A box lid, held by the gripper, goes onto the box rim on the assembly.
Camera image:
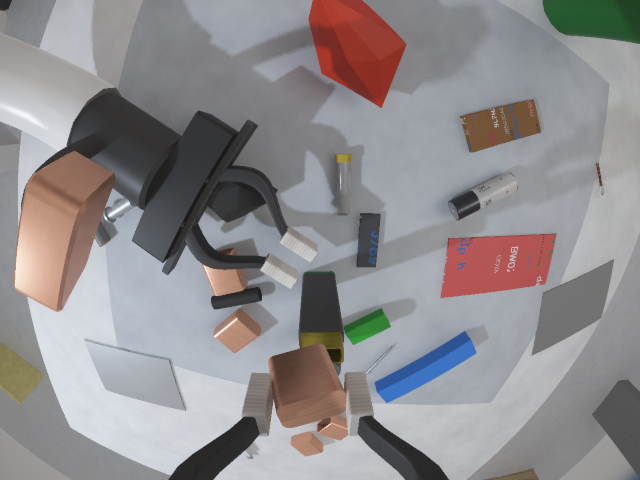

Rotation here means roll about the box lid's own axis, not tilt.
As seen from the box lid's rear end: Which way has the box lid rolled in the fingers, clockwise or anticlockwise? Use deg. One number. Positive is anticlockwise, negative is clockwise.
+10
